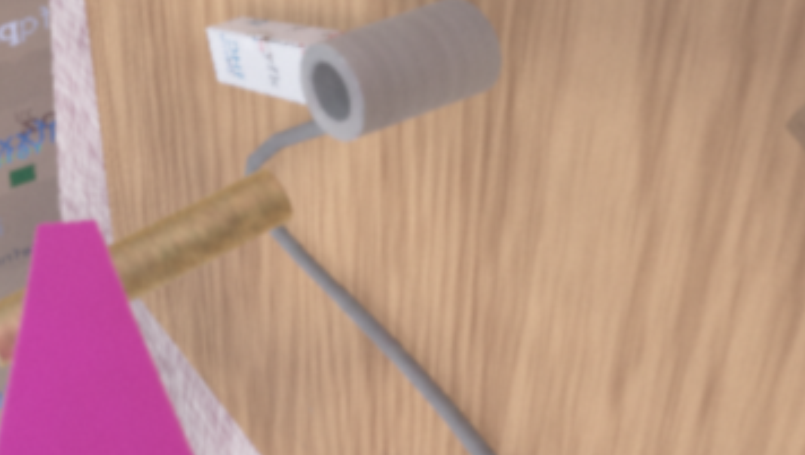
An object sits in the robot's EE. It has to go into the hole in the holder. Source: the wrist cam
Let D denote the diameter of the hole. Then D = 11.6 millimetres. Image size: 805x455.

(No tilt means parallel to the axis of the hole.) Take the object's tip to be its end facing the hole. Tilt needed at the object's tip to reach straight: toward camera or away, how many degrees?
Away, 6°
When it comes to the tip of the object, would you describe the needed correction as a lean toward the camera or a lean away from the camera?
Away
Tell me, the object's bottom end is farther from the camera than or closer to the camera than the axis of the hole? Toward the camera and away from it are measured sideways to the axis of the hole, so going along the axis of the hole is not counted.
closer
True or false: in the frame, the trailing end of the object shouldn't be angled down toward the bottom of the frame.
True
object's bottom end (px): (275, 194)
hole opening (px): (328, 92)
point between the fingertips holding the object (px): (73, 286)
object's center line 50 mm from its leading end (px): (6, 331)
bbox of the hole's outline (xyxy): [309, 62, 348, 122]
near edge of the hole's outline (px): (344, 85)
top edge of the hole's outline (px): (316, 63)
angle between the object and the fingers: 72°
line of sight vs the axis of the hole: 60°
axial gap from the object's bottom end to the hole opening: 23.2 mm
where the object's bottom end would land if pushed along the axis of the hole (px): (392, 150)
